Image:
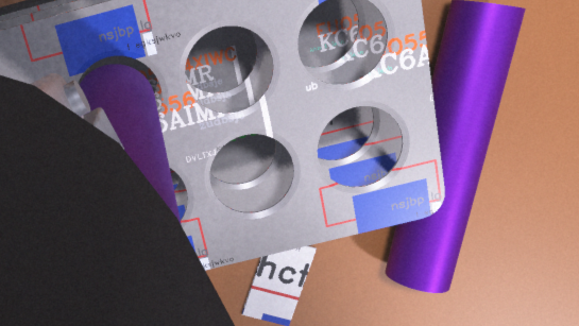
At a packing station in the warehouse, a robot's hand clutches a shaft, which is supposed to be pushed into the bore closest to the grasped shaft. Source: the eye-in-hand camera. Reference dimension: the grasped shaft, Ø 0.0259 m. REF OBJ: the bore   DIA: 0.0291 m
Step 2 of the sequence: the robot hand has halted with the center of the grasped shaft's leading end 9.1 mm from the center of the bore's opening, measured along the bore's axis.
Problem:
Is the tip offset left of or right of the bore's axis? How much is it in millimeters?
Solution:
1 mm left

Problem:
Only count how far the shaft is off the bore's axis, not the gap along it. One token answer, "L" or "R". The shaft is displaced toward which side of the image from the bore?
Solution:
L

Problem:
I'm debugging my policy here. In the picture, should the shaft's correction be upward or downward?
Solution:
Downward

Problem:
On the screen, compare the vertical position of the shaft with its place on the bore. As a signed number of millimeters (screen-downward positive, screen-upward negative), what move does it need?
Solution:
+1 mm
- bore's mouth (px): (118, 99)
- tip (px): (115, 104)
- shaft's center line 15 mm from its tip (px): (114, 116)
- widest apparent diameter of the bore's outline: 87 px
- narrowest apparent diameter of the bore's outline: 85 px
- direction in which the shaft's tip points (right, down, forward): [0.00, -0.33, 0.94]
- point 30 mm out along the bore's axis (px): (119, 124)
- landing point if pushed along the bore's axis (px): (115, 97)
